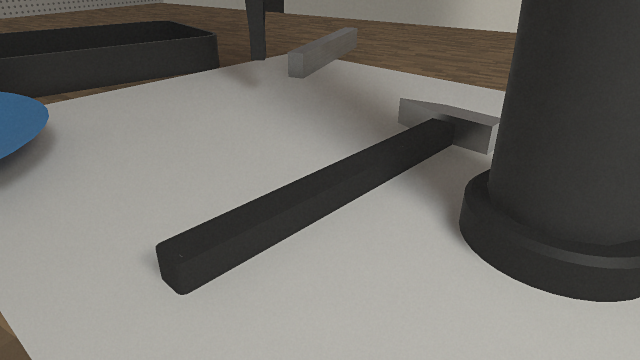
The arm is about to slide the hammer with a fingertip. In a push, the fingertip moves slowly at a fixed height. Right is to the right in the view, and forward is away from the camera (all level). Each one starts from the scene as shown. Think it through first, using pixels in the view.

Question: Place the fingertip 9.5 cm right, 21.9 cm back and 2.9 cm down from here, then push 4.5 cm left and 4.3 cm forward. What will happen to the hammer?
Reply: Center of mass: [440, 132]
Path: [388, 201] to [307, 165]
Looking along the push, its line passes 10.1 cm left of the center of mass.
Pushing on the left turns it clockwise.
Answer: It slides, and turns clockwise by about 25° (seen from above).

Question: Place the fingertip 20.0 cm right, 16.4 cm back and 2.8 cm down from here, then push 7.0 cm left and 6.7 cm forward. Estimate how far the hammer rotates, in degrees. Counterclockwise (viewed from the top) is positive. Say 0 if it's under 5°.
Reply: Center of mass: [440, 132]
Path: [536, 158] to [410, 122]
Looking along the push, its line passes 1.0 cm right of the center of mass.
Pushing on the right turns it counterclockwise.
Answer: 35

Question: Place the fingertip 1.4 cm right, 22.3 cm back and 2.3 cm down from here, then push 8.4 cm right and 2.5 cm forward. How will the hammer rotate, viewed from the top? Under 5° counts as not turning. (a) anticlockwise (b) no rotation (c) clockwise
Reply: Center of mass: [440, 132]
Path: [235, 196] to [388, 175]
Looking along the push, its line passes 5.6 cm right of the center of mass.
Pushing on the right turns it counterclockwise.
Answer: a
